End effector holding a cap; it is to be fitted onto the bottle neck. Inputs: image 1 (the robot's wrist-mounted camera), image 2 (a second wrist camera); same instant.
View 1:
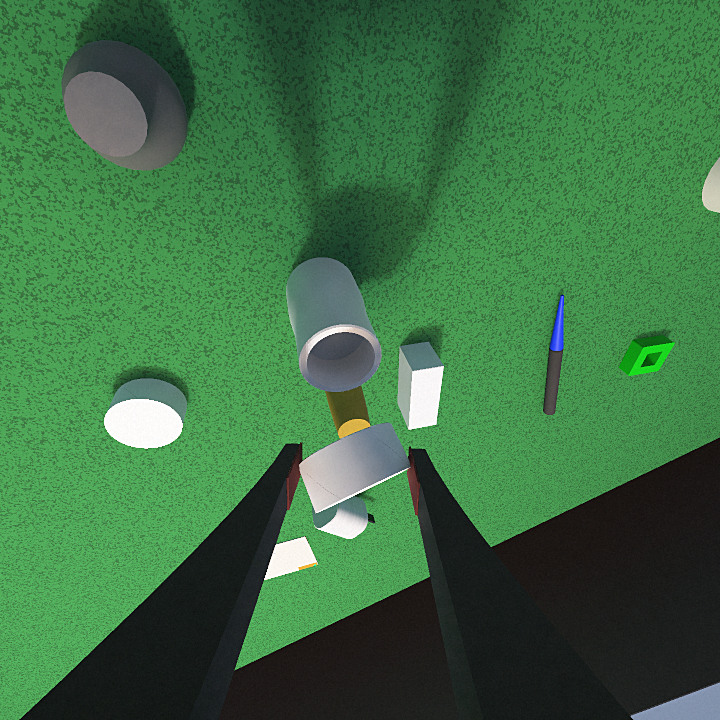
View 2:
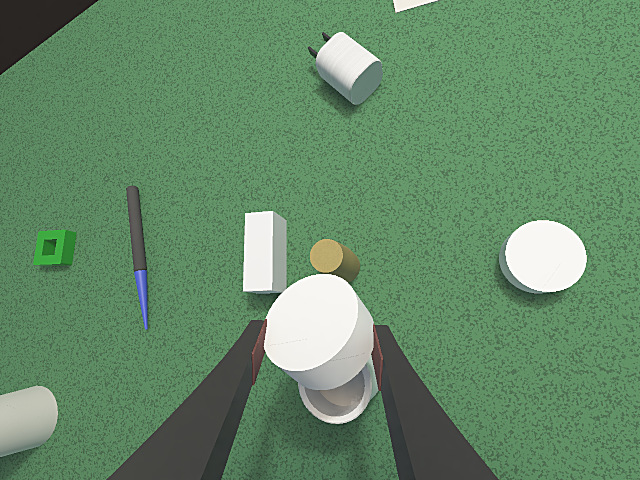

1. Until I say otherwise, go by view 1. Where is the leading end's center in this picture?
(345,445)

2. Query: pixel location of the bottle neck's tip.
(341,361)

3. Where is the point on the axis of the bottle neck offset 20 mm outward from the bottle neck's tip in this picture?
(351,397)

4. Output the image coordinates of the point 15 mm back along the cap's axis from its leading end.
(363,486)

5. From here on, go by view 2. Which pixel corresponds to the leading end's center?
(328,340)

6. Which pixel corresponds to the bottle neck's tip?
(333,383)

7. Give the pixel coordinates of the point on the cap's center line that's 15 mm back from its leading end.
(309,319)

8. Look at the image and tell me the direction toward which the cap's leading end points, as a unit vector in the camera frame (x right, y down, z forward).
[0.43, 0.64, 0.64]

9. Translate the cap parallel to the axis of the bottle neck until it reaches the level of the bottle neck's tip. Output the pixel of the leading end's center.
(341,336)

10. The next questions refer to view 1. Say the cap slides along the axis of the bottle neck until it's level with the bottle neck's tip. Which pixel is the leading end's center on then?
(334,399)

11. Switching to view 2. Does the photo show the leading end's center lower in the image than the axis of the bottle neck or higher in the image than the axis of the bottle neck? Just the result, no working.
Higher

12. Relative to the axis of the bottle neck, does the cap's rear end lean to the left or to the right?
Left

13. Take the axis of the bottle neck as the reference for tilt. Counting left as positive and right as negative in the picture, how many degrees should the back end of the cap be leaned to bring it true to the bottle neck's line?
-14°

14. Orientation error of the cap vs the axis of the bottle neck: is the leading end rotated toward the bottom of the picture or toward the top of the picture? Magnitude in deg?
Down, 29 deg

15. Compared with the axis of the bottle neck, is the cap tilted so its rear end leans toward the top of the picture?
Yes

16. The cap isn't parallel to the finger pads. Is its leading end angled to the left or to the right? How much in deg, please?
Right, 27 deg
